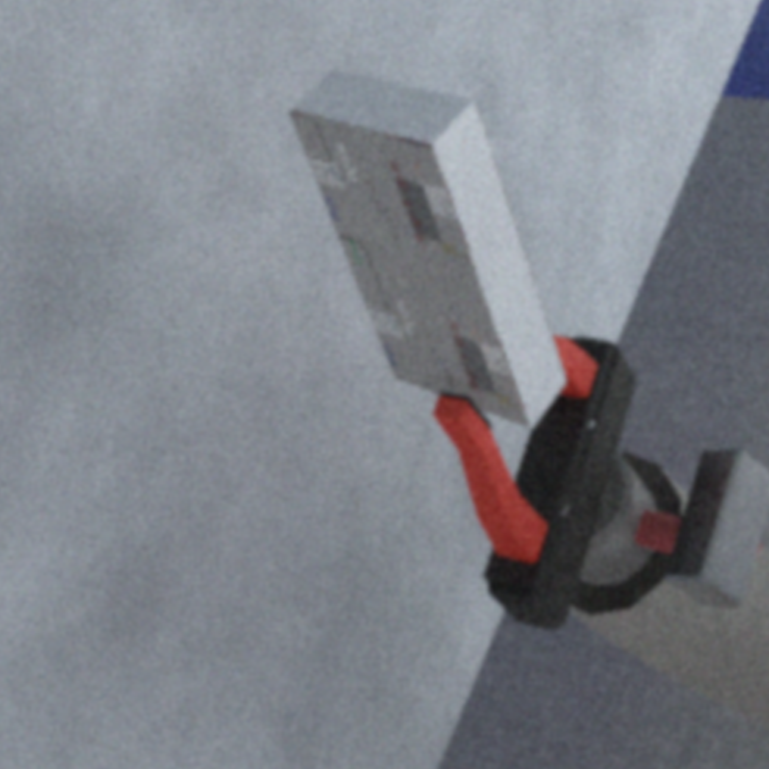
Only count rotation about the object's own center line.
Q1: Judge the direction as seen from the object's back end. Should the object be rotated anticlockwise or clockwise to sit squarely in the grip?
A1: Clockwise
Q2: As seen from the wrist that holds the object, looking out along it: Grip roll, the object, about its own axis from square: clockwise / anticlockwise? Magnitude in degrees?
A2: Anticlockwise, 9°
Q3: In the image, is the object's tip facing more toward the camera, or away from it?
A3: Toward
